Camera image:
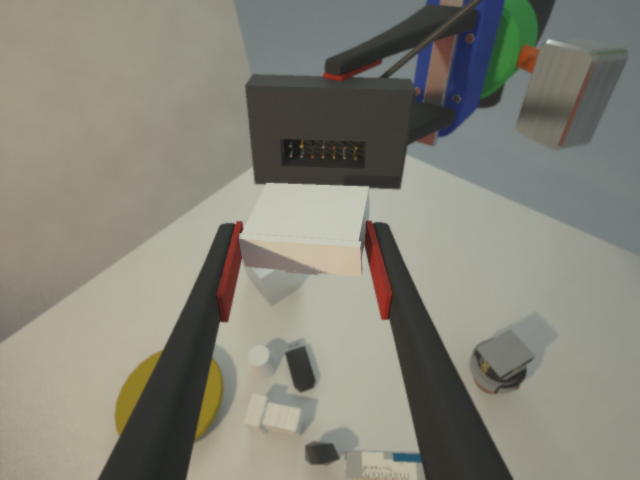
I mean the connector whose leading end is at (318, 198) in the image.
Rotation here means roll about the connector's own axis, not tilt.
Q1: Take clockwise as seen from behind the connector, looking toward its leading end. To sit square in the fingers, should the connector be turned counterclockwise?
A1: No
